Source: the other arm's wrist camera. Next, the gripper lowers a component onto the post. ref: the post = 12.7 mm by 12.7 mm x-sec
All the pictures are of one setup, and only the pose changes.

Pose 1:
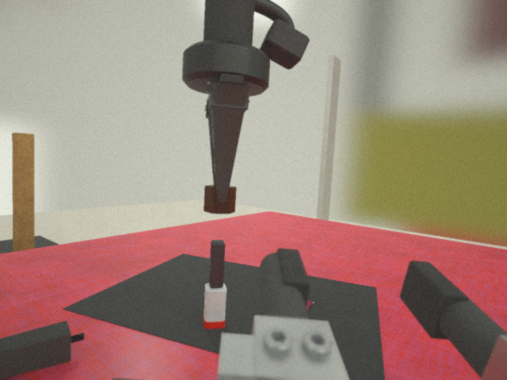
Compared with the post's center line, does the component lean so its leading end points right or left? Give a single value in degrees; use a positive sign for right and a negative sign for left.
0

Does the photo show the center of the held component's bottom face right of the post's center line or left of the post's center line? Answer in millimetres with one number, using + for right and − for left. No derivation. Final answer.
0

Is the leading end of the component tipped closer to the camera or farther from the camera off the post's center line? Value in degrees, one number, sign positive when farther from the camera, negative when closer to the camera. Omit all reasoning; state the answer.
0
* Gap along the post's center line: 28 mm

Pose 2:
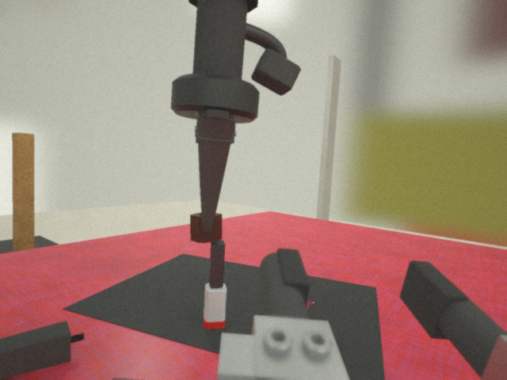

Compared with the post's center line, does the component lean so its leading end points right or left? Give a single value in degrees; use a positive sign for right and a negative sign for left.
3

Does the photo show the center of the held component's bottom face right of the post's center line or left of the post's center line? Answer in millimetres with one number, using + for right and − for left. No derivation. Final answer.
-11

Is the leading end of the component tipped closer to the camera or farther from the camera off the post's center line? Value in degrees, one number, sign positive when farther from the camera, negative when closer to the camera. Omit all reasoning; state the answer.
-2
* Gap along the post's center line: 1 mm

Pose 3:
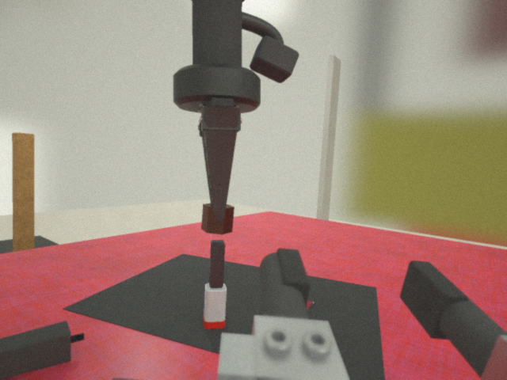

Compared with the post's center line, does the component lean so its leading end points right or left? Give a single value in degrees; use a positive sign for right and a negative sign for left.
-2

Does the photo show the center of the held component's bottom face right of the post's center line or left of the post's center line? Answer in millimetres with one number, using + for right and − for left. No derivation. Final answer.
-2

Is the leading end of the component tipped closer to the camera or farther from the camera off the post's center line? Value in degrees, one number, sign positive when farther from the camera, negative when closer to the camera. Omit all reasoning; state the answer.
1
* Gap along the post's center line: 10 mm

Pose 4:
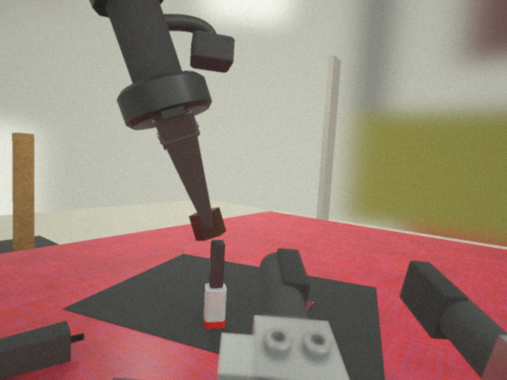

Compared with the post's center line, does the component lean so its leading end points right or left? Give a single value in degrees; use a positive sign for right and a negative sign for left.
19

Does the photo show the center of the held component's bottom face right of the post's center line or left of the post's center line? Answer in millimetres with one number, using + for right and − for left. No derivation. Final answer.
-6

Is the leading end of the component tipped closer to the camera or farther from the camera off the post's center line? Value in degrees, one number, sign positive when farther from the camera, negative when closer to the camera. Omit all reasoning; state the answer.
-2
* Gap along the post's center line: 5 mm

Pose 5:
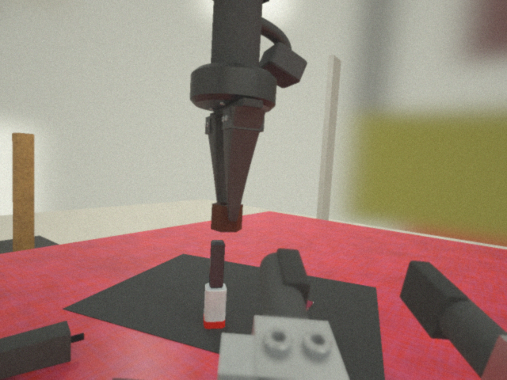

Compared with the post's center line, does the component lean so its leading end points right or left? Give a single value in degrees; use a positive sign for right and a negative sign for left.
0

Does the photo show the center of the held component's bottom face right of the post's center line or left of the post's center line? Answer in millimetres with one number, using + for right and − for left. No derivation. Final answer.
7

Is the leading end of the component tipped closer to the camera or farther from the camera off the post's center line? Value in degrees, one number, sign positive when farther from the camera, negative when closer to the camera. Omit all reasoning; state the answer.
0
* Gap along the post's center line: 11 mm

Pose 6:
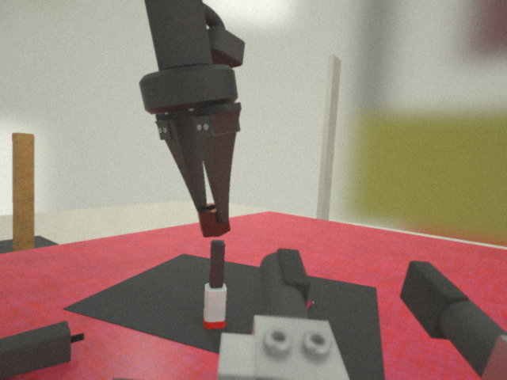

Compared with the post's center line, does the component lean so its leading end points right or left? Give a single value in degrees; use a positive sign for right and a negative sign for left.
12

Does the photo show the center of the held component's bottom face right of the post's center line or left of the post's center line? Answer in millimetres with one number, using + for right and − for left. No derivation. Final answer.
-3

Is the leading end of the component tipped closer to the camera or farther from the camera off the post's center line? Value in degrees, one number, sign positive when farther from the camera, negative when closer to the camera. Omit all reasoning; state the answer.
10
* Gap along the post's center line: 9 mm

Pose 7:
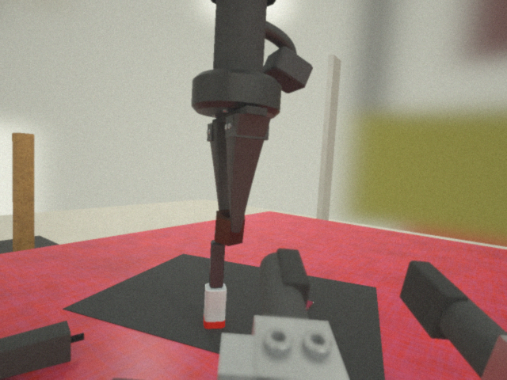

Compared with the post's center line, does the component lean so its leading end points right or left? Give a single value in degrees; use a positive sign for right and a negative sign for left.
-2

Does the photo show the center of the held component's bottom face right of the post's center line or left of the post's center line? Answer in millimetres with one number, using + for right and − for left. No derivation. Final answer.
9

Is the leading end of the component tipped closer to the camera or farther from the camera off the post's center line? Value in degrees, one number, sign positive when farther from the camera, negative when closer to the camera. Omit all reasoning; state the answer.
13
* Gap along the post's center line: 4 mm

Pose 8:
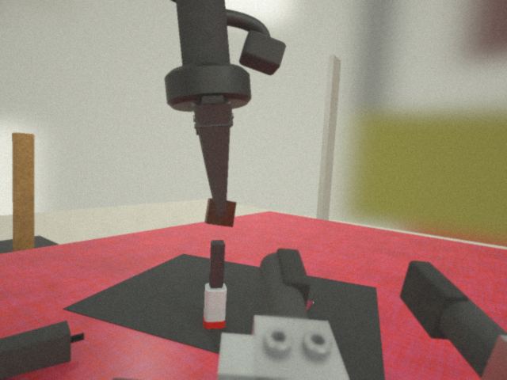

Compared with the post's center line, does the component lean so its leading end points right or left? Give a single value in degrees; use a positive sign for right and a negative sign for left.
-6

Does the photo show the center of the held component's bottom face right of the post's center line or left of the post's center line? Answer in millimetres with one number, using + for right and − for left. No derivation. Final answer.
0

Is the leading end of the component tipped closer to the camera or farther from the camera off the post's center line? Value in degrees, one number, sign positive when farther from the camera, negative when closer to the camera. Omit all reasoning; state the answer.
-10
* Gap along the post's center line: 14 mm
